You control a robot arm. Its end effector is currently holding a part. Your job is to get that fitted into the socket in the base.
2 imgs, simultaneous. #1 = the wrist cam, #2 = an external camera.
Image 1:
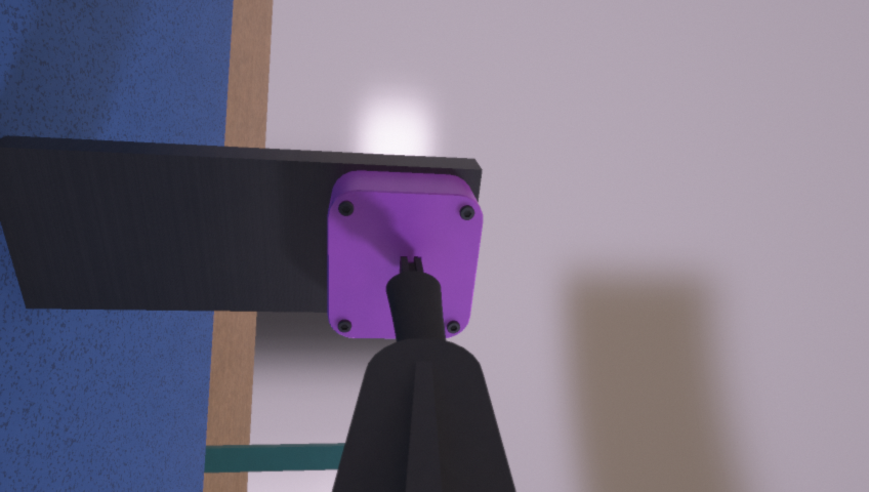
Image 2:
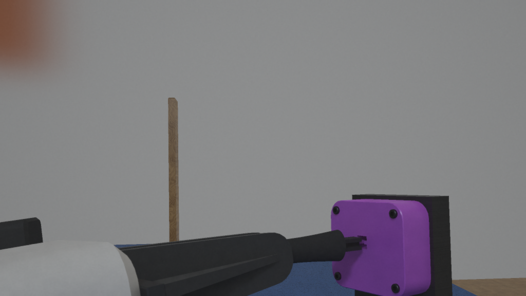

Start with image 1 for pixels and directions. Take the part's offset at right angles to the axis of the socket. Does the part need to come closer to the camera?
No.
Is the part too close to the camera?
Yes.
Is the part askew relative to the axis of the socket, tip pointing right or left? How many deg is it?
0°
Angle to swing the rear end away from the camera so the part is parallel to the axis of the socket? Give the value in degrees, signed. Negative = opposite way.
0
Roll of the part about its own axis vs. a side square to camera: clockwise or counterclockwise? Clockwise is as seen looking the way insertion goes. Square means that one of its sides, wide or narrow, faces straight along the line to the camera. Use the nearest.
Clockwise
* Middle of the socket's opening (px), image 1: (410, 265)
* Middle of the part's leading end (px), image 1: (410, 266)
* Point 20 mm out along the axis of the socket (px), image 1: (415, 299)
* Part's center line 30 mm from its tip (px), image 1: (418, 321)
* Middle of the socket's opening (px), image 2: (362, 242)
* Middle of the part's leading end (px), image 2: (357, 243)
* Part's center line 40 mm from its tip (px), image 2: (296, 250)
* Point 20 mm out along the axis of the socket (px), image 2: (333, 245)
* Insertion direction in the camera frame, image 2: [0.82, 0.02, 0.57]
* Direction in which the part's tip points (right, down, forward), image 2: [0.83, 0.02, 0.56]
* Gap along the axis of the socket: 2.1 mm
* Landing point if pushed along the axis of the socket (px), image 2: (360, 242)
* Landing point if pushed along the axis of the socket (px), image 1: (409, 263)
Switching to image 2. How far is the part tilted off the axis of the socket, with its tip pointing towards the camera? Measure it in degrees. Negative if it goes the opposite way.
0
